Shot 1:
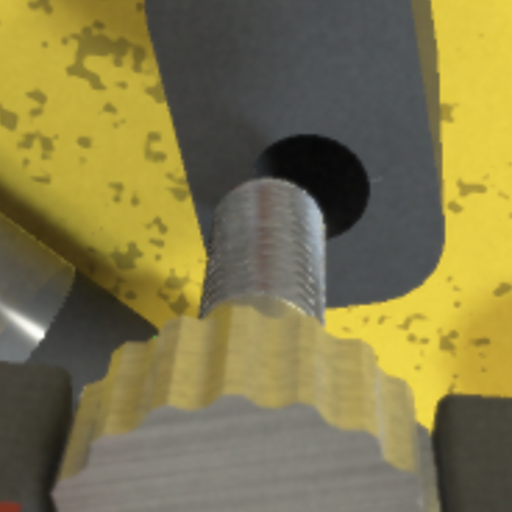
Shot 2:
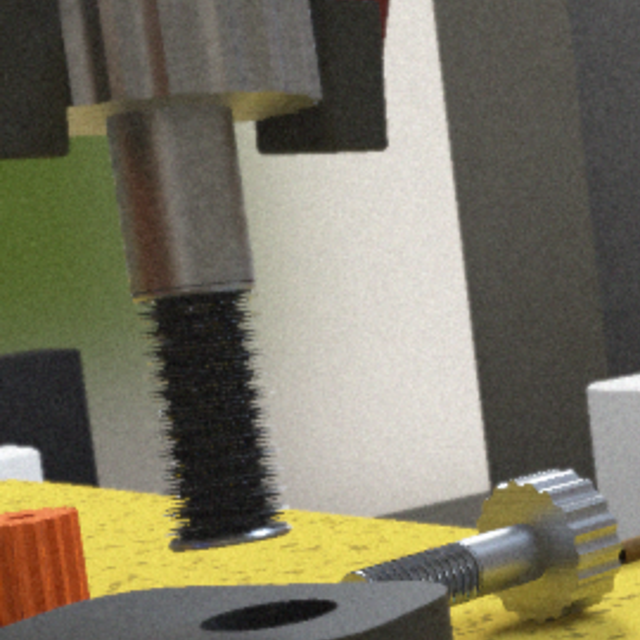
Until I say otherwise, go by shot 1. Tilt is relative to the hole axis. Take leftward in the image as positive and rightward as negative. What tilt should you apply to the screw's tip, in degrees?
-2°
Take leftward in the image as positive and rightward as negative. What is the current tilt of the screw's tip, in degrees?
2°
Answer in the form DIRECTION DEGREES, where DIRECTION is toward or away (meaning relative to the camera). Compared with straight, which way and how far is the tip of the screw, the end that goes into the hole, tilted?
away 4
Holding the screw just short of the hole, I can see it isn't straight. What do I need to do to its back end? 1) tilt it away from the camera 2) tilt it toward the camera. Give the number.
1
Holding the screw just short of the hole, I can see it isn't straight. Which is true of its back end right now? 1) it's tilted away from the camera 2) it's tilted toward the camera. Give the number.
2
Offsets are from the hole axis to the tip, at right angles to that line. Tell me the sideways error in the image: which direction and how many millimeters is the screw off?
Left, 4 mm
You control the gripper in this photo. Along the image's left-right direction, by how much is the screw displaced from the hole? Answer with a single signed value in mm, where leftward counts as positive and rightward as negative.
+4 mm
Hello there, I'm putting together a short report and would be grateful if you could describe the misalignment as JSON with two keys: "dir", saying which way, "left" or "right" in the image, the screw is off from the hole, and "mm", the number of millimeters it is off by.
{"dir": "left", "mm": 4}
